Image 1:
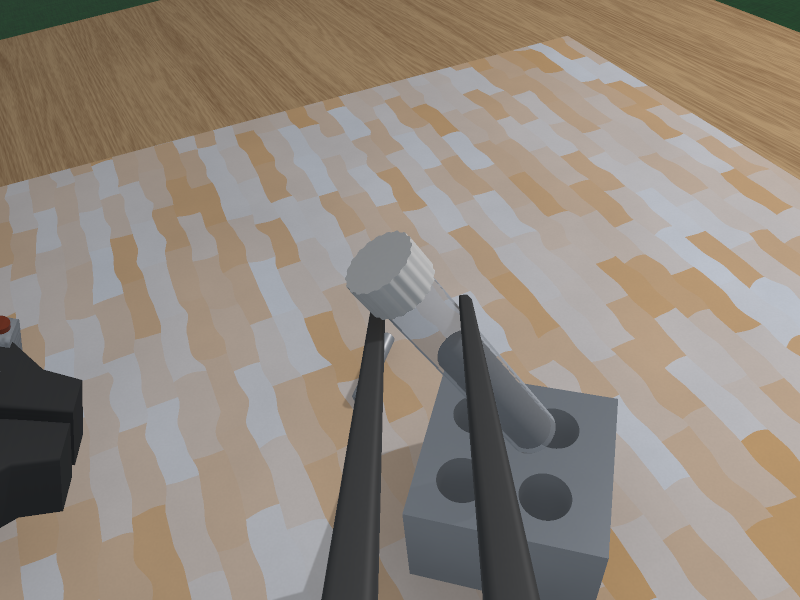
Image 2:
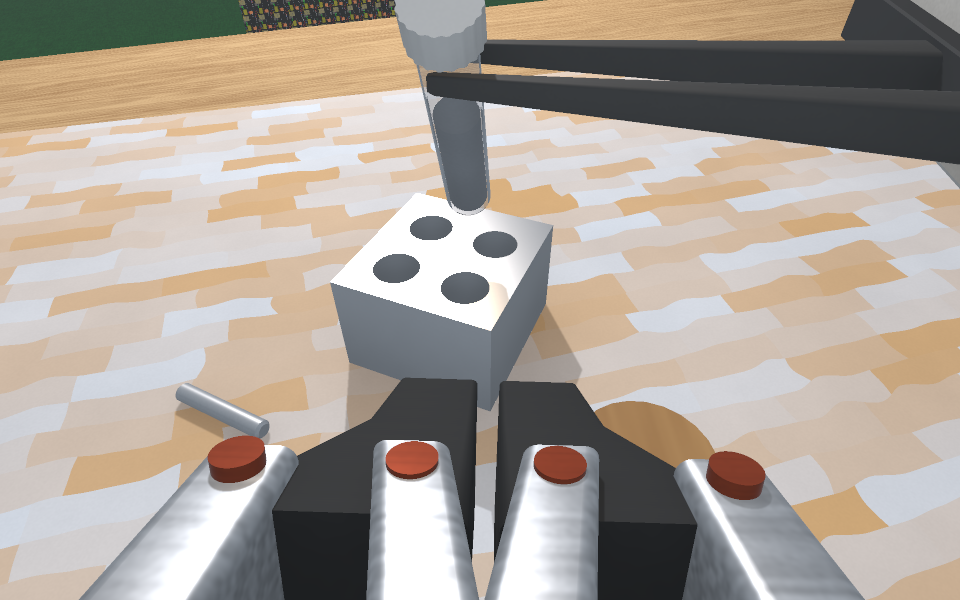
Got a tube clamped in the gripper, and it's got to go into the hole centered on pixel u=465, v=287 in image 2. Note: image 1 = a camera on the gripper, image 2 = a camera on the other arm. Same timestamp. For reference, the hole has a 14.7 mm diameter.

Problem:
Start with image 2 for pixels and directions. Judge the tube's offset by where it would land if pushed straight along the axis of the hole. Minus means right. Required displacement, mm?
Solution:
1.9 mm
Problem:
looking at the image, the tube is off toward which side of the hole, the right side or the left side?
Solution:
the right side
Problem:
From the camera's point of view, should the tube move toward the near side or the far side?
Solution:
Toward the near side.
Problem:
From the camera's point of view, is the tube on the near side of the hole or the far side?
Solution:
The far side.
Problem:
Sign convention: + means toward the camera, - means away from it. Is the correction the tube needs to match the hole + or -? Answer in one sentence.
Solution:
The correction is +.
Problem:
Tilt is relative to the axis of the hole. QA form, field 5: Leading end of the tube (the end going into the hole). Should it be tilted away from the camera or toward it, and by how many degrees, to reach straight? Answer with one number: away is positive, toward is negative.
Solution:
-29°
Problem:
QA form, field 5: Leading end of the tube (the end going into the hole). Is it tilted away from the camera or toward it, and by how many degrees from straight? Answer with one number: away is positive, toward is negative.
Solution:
29°
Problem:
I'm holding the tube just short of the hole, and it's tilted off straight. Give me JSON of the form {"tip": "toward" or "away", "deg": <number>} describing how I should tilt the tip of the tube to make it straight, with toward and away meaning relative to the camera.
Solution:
{"tip": "toward", "deg": 29}
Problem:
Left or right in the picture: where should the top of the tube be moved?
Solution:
Right
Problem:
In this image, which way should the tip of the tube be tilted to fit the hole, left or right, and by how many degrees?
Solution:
Left, 4 degrees
